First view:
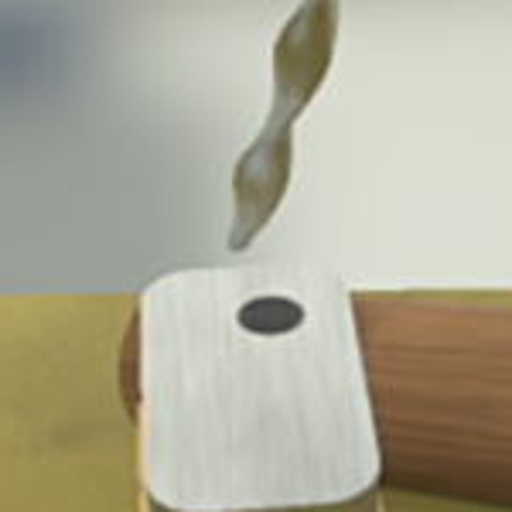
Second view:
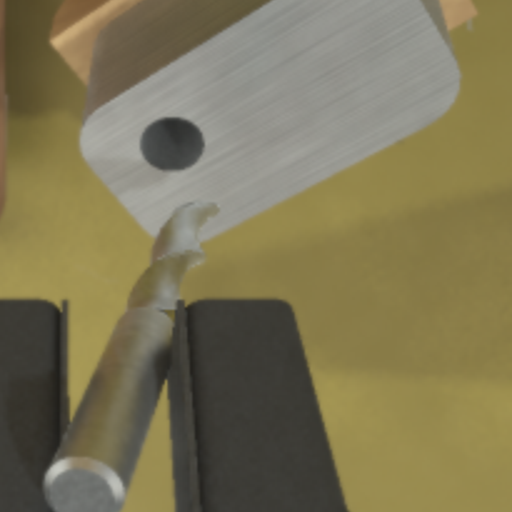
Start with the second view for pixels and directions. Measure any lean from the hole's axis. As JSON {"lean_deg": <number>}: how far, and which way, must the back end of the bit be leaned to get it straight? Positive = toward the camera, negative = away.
{"lean_deg": -17.6}

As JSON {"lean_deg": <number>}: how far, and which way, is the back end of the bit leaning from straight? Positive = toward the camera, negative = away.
{"lean_deg": 17.6}

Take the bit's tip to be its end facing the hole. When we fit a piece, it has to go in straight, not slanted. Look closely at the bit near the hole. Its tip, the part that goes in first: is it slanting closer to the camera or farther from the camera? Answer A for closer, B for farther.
B

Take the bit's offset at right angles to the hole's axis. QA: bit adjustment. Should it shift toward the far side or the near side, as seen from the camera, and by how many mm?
Near side, 1 mm

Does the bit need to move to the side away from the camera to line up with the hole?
No

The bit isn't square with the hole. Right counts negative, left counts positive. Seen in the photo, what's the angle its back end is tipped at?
7.5°

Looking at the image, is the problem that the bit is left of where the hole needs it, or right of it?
It's right of it.
